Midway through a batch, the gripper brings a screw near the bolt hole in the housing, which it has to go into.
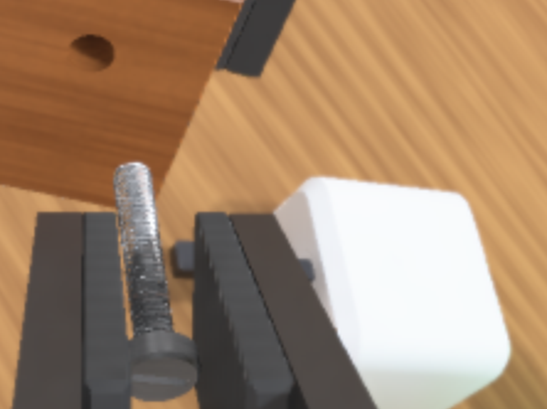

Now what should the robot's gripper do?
Swing the screw's tail end 4.6° left and 4.5° toward the camera, pivoting on its leading end. Shift the screw 3.0 mm left and 3.5 mm toward the camera. Then push it straight in.
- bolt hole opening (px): (90, 53)
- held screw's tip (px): (131, 174)
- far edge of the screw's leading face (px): (131, 187)
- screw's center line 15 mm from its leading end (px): (153, 333)
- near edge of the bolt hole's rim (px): (90, 34)
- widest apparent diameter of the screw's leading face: 39 px
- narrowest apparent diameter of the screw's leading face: 26 px
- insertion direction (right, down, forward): [-0.01, -0.62, 0.79]
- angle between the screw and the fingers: 34.8°
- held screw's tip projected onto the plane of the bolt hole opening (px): (128, 86)
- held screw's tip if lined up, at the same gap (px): (91, 140)
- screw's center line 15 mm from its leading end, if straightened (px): (136, 323)
